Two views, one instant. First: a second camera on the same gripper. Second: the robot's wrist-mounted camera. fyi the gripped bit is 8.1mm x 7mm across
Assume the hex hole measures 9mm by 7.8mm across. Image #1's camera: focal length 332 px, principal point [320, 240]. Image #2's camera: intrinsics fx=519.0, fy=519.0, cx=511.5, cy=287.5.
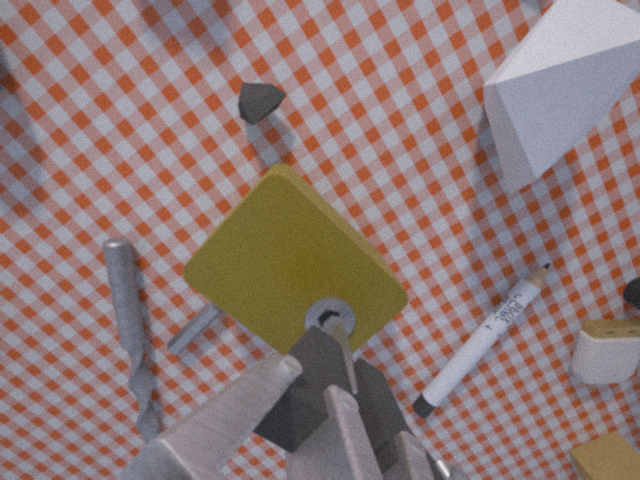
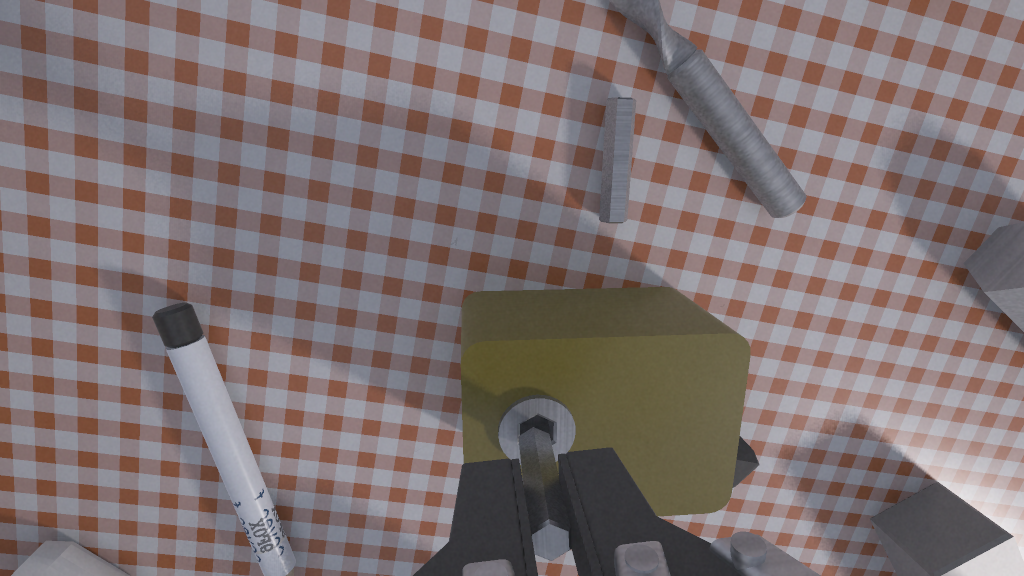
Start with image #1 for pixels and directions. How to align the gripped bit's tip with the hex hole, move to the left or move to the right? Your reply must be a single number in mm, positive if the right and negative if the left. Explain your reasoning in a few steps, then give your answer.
Leading end at [334, 324], hex hole at [330, 321]
Gap along the axis ≈ 1.8 mm
Pushed straight in, it lands at [334, 321]
Its miss has a component of 4.0 px to the right
Scale that way ≈ 2.82 px/mm
Offset = 4.0 / 2.82 = 1.4 mm
Answer: -1.4
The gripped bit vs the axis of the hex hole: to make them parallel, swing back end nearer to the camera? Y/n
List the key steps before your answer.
If it were straight, the gripped bit would be seen about 33° from end-on
It's seen about 37° from end-on
Its back end leans 37 - 33 = 4° further from the camera, so its leading end points nearer to the camera
Answer: yes
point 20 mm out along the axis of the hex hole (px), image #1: [336, 358]
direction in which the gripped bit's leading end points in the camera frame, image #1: [-0.06, -0.38, 0.92]
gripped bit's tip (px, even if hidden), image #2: [534, 442]
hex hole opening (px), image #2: [537, 433]
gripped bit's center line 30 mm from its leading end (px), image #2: [548, 531]
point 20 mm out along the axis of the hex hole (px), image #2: [551, 489]
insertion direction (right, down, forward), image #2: [-0.09, -0.27, 0.96]
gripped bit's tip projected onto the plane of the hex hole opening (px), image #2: [533, 437]
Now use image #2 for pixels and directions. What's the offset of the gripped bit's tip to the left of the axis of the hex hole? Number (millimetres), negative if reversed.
1.2
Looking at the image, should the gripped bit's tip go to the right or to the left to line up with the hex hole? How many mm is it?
right, 1.2 mm
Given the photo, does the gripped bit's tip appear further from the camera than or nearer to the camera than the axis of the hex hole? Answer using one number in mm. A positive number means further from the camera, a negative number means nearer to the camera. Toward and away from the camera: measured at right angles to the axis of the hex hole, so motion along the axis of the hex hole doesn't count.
0.8
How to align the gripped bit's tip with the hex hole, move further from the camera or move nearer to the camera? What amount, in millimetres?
nearer, 0.8 mm
